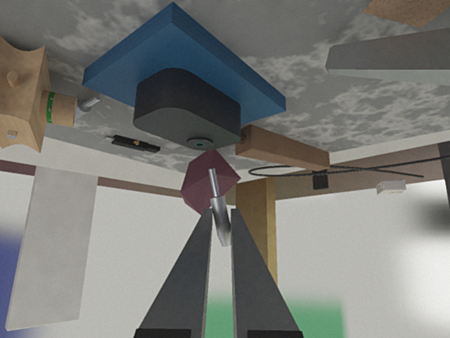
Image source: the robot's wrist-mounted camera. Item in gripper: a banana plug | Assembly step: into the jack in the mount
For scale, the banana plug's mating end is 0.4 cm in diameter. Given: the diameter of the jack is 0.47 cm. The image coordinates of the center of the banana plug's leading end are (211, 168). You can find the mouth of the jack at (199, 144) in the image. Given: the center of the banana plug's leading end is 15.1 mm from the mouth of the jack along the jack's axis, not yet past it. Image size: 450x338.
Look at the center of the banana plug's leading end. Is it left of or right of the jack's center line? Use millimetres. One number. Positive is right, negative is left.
8
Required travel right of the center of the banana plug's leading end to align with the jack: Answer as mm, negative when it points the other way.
-8
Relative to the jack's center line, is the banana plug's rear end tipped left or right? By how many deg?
13.3 degrees right
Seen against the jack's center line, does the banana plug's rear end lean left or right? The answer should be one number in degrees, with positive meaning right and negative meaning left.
13.3
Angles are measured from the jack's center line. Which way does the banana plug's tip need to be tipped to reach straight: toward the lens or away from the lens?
Away from the lens, by 11.8°.
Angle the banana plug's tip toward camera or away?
away
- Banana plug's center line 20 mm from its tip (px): (217, 200)
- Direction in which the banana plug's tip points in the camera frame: [-0.20, -0.98, 0.04]
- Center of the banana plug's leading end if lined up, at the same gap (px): (198, 167)
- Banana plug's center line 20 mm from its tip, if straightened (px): (210, 200)
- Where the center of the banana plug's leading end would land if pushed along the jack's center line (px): (212, 145)
